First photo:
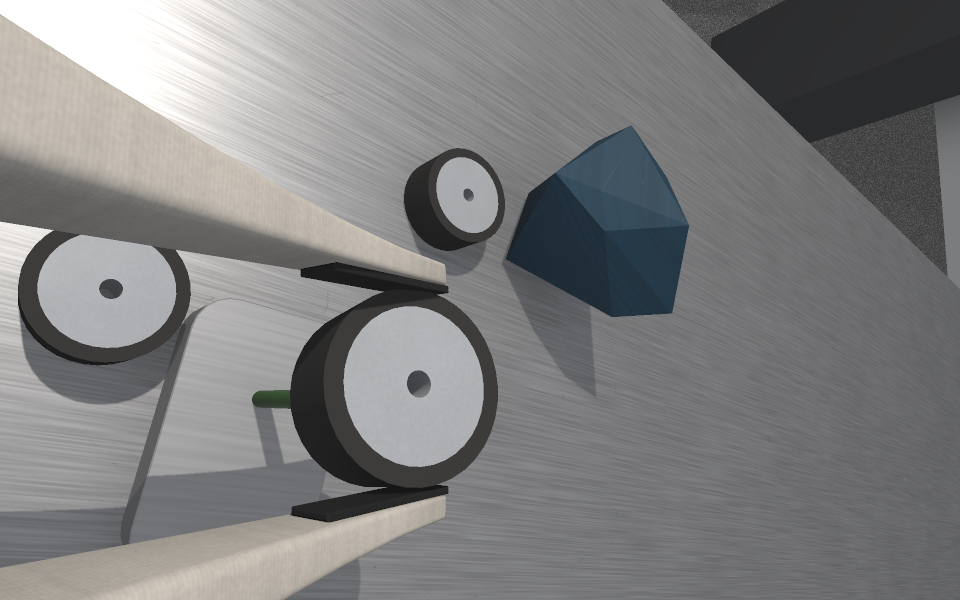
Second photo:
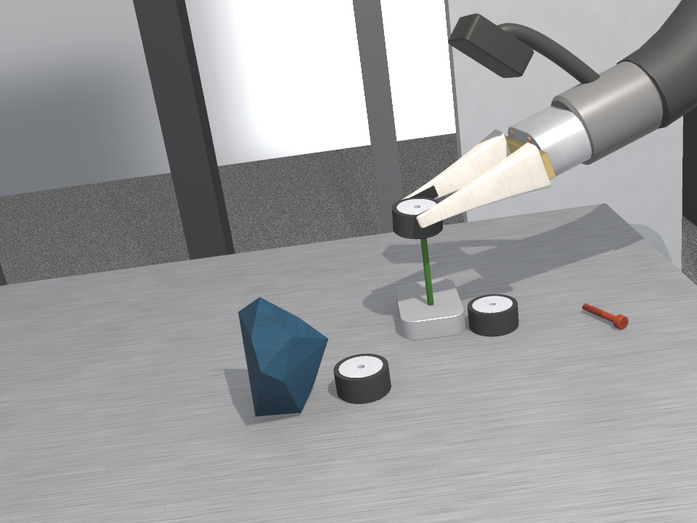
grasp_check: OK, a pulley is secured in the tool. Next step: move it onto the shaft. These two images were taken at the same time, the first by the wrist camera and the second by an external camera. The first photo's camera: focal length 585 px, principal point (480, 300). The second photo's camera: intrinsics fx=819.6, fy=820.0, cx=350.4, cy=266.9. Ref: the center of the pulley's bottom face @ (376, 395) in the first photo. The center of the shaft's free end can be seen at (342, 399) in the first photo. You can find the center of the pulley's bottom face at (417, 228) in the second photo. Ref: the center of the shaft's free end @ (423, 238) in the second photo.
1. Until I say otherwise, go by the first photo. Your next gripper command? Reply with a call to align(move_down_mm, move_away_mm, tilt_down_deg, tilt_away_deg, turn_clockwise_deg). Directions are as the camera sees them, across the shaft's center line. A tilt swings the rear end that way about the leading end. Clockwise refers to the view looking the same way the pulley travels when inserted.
align(1.0, -4.3, 6, 2, 0)
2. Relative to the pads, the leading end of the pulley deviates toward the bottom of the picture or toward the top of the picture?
Down
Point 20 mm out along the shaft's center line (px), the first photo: (382, 399)
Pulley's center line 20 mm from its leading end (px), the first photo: (419, 383)
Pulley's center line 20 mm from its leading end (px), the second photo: (417, 206)
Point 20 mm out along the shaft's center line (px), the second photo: (421, 215)
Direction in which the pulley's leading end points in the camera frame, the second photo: [0.07, 0.89, 0.45]
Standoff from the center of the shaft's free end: 9.5 mm
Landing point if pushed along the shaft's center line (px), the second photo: (419, 239)
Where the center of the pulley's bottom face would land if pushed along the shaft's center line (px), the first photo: (358, 395)
